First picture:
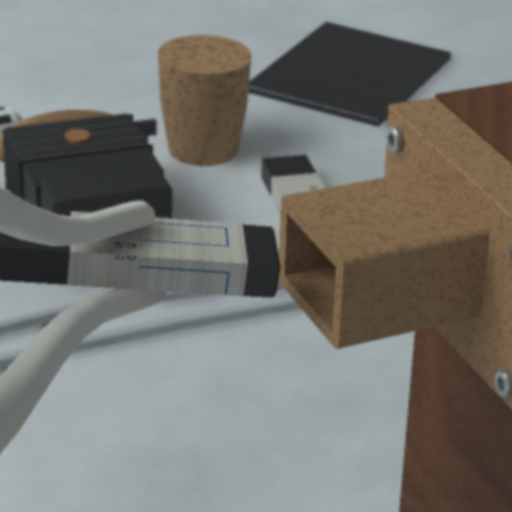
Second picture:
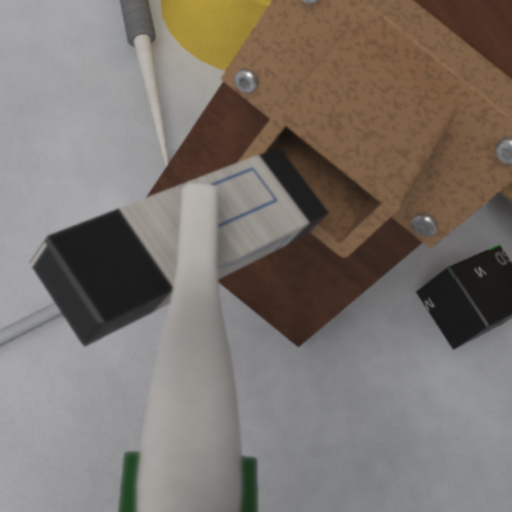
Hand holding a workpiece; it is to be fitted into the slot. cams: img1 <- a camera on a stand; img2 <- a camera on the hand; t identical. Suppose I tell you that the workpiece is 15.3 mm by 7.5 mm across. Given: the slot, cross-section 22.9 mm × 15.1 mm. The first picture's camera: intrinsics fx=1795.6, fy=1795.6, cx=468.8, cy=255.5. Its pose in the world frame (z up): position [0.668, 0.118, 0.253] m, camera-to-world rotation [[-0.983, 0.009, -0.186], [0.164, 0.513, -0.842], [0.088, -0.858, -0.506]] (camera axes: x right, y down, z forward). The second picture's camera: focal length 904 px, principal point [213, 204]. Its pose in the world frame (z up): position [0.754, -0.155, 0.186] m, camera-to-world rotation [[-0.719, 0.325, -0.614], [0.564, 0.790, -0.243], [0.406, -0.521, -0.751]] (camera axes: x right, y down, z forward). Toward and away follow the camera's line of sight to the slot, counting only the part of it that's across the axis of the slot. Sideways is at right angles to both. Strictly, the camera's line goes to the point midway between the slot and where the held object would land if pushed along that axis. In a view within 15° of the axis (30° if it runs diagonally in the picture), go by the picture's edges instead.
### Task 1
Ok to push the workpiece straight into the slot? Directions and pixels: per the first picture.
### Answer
Not yet. Swing the workpiece's back end 15° toward the bottom of the picture and 13° to the near side, pivoting on its tip. Move the workpiece 3.2 mm toward the bottom of the picture. Then slide it straight in.

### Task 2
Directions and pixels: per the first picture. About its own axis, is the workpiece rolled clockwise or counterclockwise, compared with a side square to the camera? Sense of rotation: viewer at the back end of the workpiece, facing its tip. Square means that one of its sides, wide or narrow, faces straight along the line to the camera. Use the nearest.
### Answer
clockwise

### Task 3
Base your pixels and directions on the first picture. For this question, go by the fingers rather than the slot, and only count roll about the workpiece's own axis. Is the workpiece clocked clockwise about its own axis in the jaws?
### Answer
yes

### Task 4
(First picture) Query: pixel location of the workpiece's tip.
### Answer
[275, 262]

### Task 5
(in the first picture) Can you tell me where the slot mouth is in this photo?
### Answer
[309, 271]

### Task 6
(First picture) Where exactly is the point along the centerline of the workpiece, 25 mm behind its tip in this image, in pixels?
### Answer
[148, 253]

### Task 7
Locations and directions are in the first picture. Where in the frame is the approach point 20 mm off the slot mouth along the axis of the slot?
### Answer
[216, 290]

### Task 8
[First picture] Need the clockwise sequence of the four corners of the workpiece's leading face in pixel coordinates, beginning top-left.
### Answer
[274, 230], [280, 266], [276, 294], [270, 257]

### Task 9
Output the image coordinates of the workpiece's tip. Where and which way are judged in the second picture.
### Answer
[294, 190]

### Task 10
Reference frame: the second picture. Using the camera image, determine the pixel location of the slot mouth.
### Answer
[313, 186]

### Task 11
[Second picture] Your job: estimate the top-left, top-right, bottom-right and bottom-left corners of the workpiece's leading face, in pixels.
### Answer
[281, 150], [327, 211], [308, 229], [263, 170]

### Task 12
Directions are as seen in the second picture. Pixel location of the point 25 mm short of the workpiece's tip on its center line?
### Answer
[203, 230]

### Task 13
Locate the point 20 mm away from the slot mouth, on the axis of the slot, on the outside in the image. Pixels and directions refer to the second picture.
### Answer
[267, 249]

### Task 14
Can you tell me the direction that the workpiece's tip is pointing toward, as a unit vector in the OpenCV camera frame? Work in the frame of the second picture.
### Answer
[0.67, -0.28, 0.69]

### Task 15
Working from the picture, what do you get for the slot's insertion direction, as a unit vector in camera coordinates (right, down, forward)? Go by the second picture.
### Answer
[0.48, -0.58, 0.66]

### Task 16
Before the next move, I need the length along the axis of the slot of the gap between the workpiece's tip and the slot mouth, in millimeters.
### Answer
6.3 mm

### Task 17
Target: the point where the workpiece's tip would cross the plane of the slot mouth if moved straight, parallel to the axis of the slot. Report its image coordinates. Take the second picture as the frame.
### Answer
[308, 171]

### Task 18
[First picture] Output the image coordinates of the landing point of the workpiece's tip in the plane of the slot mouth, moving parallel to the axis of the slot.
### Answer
[304, 256]
